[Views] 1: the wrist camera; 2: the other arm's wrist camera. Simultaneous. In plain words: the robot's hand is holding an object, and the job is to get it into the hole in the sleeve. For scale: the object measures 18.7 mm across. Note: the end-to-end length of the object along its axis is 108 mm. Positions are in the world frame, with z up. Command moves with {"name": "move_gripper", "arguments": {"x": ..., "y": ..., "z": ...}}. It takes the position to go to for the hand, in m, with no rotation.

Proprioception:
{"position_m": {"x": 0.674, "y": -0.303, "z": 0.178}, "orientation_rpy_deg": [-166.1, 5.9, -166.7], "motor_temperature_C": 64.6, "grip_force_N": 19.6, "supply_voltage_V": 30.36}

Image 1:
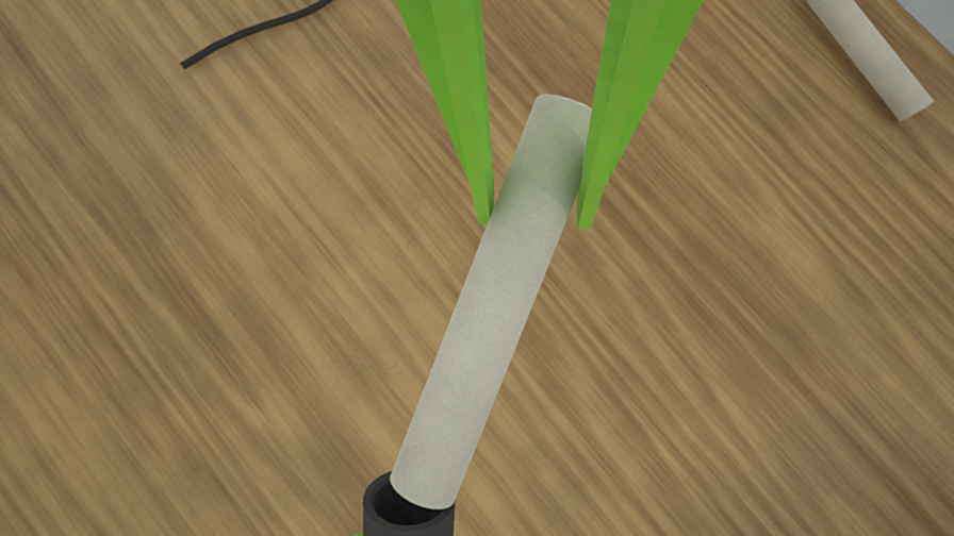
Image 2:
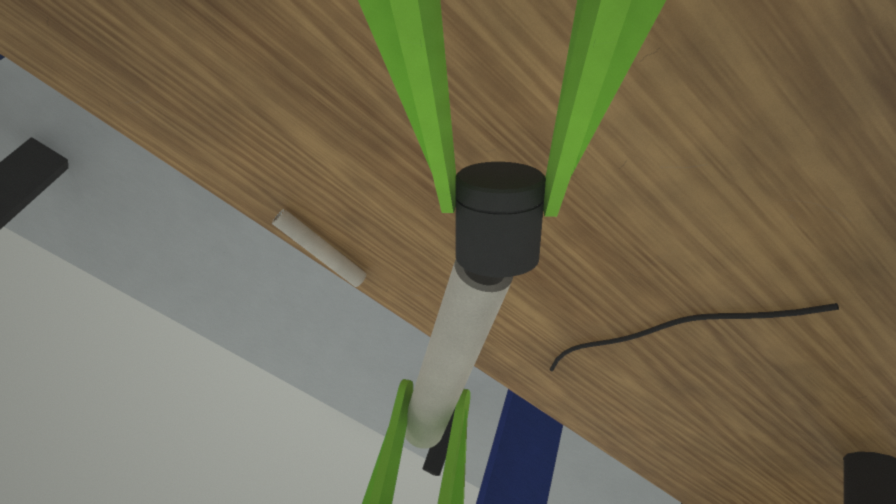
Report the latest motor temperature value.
64.6 C
